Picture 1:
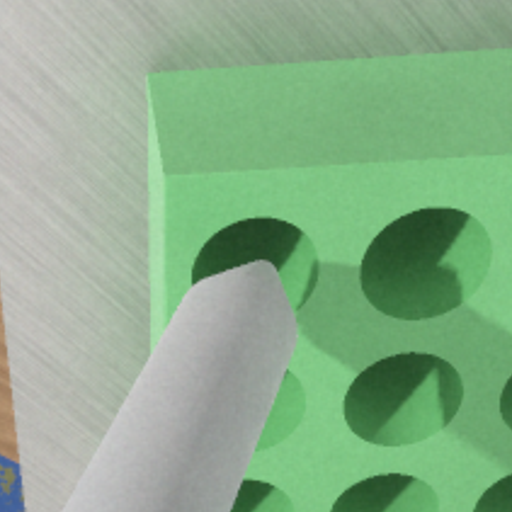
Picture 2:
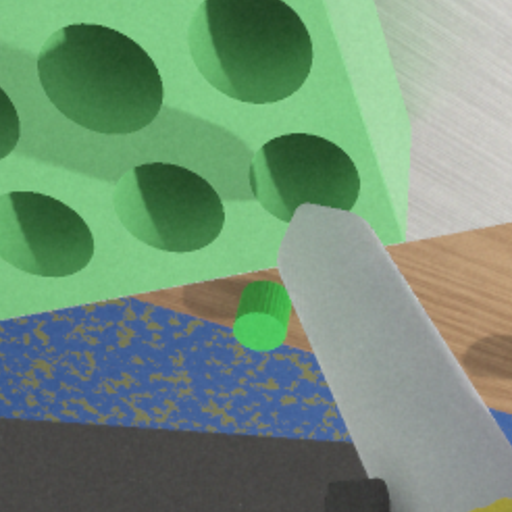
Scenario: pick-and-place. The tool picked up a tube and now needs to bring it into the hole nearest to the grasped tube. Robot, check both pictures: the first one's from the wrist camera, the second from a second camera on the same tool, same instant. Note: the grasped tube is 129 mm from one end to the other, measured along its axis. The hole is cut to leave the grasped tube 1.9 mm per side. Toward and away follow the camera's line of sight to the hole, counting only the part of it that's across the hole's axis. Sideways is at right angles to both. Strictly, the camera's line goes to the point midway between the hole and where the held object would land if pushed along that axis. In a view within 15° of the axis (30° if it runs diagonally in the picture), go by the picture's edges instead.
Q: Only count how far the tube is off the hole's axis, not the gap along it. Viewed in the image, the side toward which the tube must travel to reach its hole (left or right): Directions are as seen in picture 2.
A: Left

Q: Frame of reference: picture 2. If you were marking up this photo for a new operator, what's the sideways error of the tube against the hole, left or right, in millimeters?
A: Right, 1.9 mm

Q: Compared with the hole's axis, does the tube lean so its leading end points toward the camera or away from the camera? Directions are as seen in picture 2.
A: away

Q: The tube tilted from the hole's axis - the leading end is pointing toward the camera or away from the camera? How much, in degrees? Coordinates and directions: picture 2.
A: away, 11 degrees

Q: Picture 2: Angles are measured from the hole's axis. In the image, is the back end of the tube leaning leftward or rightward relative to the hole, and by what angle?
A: Rightward, 18°

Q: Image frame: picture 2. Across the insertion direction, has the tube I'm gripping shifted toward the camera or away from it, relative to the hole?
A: It has shifted away from the camera.

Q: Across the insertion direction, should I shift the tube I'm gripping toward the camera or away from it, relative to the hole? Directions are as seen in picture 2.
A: I should shift it toward the camera.

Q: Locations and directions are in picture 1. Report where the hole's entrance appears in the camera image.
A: [254, 274]

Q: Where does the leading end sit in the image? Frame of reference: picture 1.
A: [262, 272]

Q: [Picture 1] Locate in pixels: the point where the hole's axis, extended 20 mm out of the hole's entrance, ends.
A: [268, 324]

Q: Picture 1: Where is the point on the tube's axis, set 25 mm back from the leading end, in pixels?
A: [231, 337]

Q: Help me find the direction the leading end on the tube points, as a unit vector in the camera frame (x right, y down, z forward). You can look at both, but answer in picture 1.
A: [0.39, -0.60, 0.70]

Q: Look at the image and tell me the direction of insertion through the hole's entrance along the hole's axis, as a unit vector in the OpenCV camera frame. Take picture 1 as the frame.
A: [0.03, -0.61, 0.79]

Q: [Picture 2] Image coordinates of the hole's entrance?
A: [304, 181]

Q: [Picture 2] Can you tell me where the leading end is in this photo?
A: [306, 214]

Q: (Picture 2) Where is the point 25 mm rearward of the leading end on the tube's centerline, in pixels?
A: [332, 263]

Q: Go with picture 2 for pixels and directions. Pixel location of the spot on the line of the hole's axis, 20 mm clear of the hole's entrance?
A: [295, 228]

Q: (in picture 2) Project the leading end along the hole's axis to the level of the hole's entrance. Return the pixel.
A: [309, 197]

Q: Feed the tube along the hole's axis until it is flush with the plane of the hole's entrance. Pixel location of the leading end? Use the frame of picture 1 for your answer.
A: [257, 255]

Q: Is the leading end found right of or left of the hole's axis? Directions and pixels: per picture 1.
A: right

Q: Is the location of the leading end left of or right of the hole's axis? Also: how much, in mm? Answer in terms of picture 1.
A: right, 1.7 mm
